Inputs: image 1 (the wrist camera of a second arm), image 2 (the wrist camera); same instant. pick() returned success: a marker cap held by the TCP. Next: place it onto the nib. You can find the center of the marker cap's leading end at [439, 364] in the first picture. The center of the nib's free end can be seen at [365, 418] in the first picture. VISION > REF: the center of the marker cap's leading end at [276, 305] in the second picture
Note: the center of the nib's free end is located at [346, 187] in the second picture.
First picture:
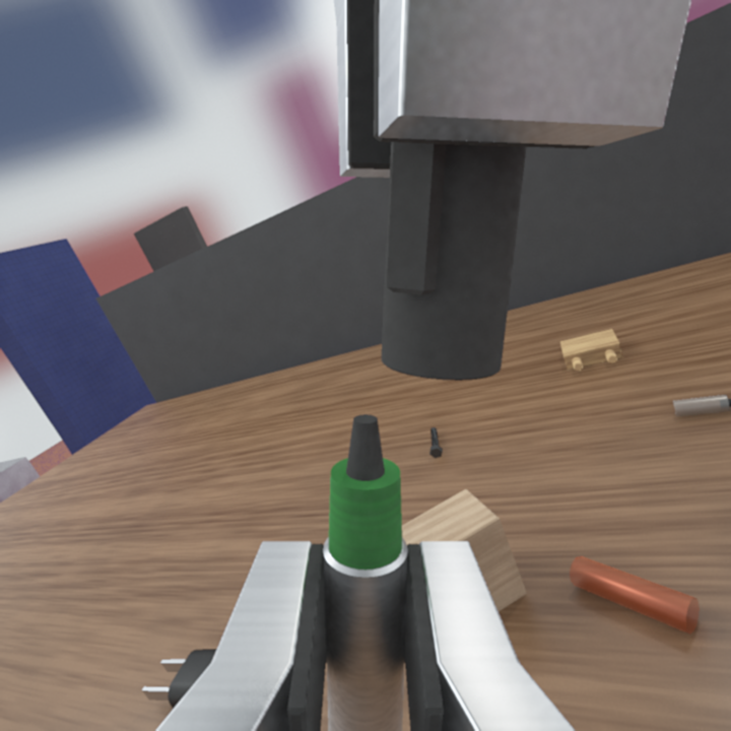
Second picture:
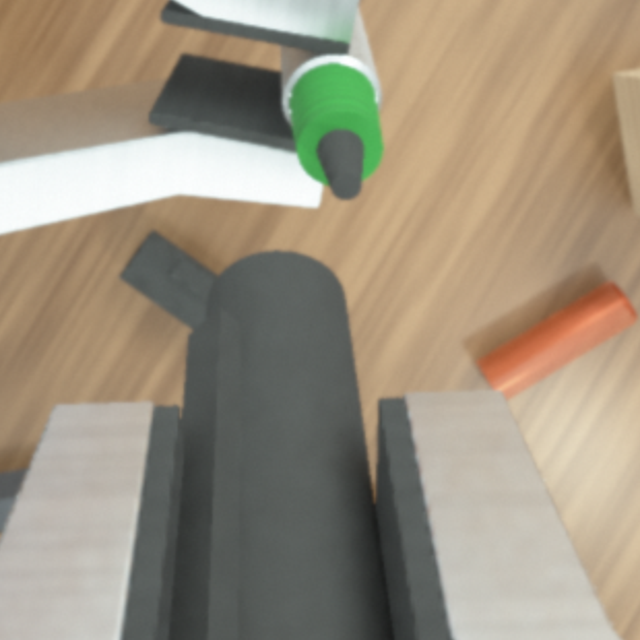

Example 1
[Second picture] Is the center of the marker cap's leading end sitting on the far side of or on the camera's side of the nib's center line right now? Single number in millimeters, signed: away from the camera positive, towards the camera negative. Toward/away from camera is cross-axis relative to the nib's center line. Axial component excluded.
7

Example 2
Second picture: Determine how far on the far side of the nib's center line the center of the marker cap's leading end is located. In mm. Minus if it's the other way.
7

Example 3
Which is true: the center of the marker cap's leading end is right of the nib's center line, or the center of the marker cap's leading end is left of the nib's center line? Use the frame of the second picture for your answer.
left

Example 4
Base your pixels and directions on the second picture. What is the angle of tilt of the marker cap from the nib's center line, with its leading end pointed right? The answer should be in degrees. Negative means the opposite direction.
0

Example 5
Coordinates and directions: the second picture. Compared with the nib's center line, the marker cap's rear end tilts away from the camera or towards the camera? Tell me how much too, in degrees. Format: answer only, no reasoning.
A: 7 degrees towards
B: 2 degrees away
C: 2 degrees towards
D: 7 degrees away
B
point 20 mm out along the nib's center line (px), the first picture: [365, 270]
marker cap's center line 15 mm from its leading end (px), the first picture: [450, 233]
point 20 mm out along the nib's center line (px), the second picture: [365, 309]
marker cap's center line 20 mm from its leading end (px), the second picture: [283, 472]
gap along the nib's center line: 9 mm
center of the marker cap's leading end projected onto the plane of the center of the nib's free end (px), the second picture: [275, 249]
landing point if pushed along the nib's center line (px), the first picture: [436, 438]
